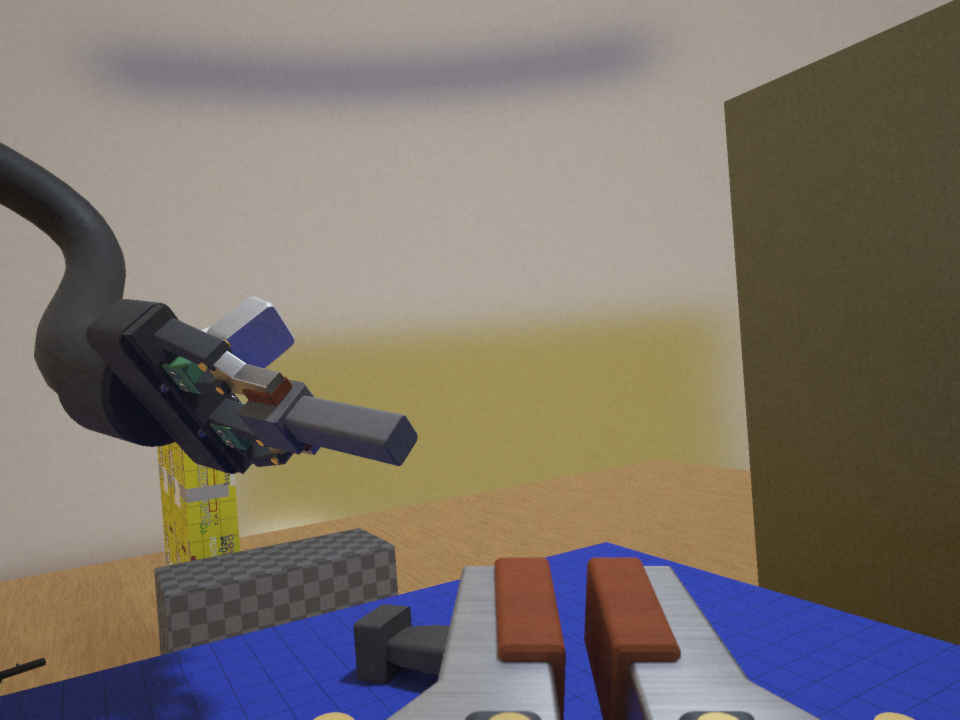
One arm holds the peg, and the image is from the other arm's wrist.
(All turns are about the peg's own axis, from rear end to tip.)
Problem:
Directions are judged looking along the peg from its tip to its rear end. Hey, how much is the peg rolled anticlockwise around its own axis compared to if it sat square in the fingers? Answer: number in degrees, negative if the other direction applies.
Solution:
3

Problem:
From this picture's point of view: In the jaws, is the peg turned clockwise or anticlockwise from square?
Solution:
Anticlockwise
